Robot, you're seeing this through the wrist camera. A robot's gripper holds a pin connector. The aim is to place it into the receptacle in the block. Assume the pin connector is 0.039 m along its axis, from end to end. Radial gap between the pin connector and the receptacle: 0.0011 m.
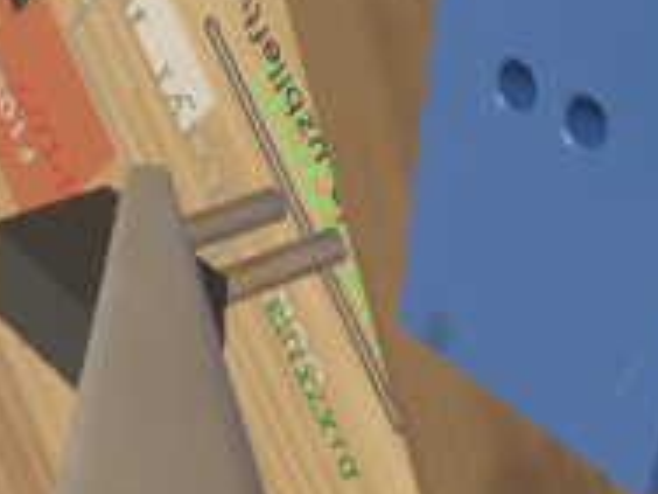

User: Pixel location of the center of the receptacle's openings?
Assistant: (547, 105)

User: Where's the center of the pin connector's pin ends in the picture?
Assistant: (304, 224)

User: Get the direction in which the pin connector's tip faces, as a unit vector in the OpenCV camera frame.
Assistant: [0.83, -0.29, 0.48]

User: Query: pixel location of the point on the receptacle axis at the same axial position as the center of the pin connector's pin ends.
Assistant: (366, 168)

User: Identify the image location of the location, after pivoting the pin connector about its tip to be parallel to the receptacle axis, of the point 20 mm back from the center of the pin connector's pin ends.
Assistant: (175, 271)

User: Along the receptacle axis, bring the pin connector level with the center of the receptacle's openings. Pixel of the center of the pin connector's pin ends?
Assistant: (477, 161)

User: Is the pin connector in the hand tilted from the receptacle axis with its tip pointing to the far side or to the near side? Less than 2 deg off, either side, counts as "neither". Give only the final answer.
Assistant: neither

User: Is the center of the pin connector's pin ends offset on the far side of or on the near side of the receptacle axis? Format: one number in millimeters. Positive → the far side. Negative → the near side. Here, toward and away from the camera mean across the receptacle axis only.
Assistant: 16

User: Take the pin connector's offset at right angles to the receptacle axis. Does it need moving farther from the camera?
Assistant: No.

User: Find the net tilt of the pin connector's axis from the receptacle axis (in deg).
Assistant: 0
